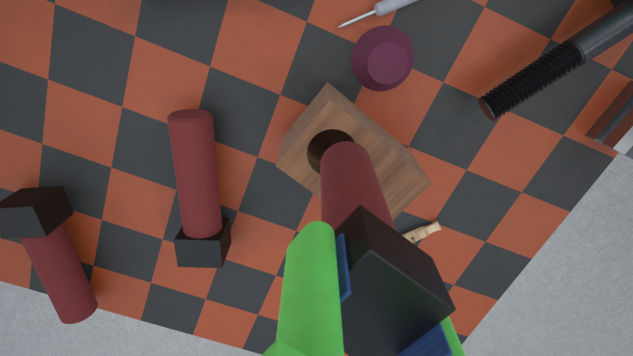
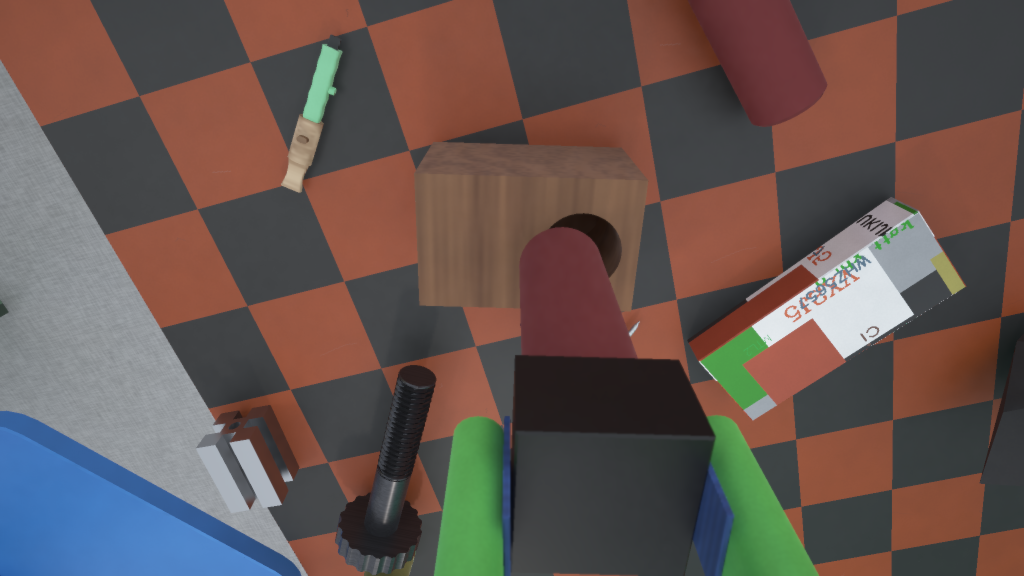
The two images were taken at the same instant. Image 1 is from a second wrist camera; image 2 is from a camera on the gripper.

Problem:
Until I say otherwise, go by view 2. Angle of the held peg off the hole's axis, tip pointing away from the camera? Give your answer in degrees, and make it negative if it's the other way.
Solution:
0
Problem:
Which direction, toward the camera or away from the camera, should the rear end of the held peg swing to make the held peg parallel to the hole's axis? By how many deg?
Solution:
0°
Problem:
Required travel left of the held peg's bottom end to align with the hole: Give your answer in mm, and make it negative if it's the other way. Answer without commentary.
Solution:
-9
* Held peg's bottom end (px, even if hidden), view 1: (345, 164)
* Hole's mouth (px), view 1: (332, 153)
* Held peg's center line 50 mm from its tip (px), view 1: (352, 203)
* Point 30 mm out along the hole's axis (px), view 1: (334, 173)
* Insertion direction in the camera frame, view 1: [0.00, -0.43, 0.90]
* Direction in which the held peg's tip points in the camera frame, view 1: [0.00, -0.43, 0.90]
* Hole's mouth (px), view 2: (580, 252)
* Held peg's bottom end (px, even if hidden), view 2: (559, 264)
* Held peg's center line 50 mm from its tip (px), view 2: (571, 327)
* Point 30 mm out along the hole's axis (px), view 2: (589, 284)
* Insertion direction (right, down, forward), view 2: [0.00, -0.43, 0.90]
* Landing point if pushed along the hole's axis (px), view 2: (558, 256)
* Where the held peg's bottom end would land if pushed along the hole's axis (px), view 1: (344, 159)
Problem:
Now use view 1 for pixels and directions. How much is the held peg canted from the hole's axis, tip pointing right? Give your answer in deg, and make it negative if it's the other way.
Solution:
0
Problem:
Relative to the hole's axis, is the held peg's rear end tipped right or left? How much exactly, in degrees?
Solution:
0°
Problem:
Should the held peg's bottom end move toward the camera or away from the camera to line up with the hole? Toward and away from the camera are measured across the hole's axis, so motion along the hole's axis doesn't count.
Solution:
Toward
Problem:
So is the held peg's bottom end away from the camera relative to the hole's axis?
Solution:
Yes
